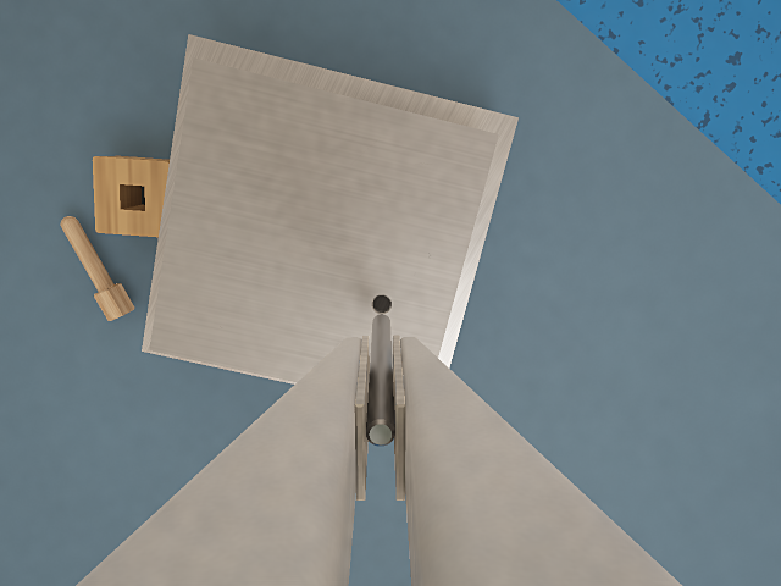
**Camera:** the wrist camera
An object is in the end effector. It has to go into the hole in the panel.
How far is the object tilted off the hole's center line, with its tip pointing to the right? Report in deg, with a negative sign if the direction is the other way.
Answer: 0.0

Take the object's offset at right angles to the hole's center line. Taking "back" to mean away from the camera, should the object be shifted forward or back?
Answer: forward

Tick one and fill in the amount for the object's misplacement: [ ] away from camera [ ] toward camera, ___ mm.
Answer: Away from camera, 2.5 mm

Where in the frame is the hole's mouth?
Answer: [381, 304]

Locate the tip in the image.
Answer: [381, 322]

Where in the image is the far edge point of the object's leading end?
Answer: [381, 328]

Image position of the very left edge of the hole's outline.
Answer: [372, 304]

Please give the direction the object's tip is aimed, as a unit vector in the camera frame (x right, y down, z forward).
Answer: [-0.01, -0.23, 0.97]

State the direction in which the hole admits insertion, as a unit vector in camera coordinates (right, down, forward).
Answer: [-0.01, -0.23, 0.97]

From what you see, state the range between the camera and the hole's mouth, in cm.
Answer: 17.2 cm

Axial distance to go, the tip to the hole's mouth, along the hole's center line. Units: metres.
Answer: Can't tell exactly from nearly end-on: about 0.0000 to 0.0120 m. A look from the side would settle it.

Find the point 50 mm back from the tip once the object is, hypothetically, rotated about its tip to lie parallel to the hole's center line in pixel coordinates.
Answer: [380, 394]

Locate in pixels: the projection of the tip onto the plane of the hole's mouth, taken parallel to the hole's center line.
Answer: [381, 312]
